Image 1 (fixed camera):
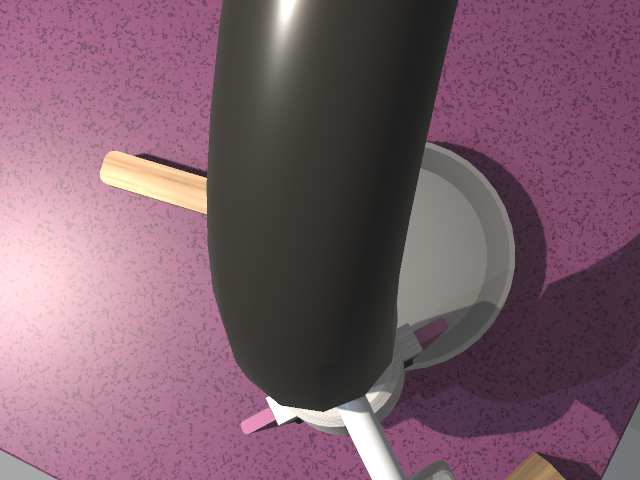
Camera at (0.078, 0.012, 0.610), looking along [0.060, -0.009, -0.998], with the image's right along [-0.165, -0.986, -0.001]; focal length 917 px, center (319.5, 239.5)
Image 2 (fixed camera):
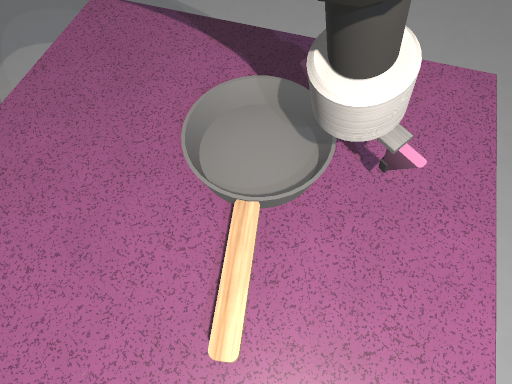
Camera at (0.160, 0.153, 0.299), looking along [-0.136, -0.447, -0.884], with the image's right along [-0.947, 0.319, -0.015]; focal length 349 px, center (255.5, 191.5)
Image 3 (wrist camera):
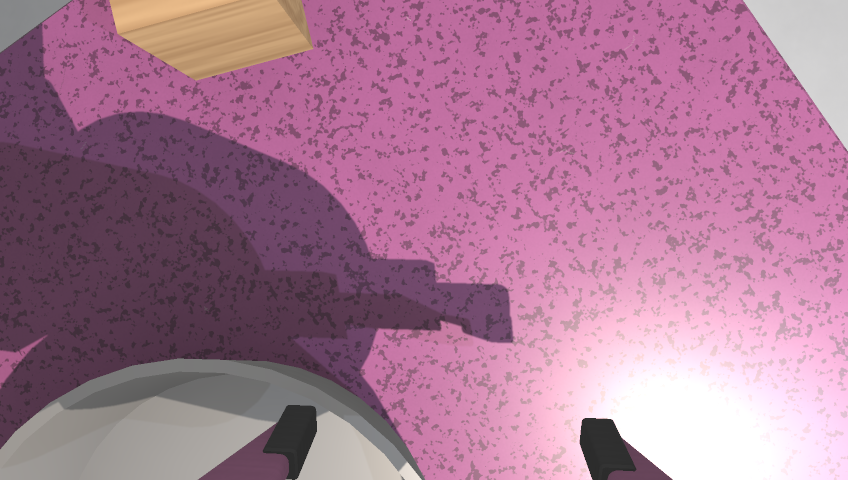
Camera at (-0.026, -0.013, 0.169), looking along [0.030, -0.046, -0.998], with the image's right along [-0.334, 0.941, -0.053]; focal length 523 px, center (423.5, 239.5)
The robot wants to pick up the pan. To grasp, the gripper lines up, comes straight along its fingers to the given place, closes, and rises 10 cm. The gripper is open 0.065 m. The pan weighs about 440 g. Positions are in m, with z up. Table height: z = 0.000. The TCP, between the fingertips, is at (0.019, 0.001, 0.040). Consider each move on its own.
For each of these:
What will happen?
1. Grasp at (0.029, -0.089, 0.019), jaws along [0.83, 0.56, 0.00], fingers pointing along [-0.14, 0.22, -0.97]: It swings in the fingers, since they grip too far from its center of mass.
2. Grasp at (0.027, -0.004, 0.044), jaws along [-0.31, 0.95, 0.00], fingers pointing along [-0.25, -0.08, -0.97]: The fingers miss it, and close on air.
